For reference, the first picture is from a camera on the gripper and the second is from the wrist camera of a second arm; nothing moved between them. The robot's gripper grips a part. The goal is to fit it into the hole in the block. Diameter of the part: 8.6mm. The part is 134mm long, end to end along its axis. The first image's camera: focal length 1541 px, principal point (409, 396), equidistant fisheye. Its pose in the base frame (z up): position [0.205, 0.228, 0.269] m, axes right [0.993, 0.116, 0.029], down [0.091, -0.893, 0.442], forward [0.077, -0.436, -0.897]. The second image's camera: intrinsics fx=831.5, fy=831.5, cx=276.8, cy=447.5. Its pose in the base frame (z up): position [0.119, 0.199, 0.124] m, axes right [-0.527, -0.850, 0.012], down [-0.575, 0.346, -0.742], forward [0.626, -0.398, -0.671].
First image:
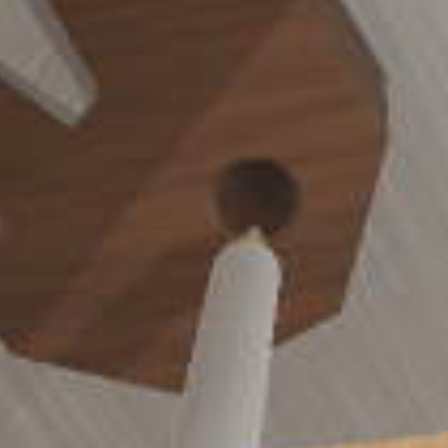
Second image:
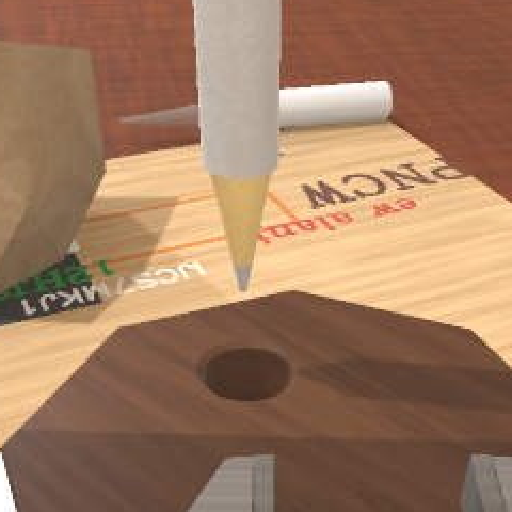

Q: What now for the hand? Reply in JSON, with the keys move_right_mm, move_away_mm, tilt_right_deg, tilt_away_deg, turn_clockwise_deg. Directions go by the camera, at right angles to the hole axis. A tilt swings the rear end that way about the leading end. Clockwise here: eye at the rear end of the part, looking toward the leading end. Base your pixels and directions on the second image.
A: {"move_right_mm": 0.4, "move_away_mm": -0.6, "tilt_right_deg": 0, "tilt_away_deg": 0, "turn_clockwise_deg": 0}
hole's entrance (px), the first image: (254, 200)
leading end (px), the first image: (254, 228)
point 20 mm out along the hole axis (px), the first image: (245, 249)
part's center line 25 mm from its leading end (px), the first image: (241, 297)
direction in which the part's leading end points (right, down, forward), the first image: [-0.03, -0.44, 0.90]
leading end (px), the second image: (243, 290)
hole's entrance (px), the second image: (247, 368)
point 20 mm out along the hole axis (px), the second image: (245, 233)
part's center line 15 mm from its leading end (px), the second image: (240, 175)
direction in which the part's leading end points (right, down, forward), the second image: [-0.01, 0.74, 0.67]
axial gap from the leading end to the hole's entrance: 0.0118 m
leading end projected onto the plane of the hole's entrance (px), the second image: (244, 366)
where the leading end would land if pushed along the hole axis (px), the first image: (259, 200)
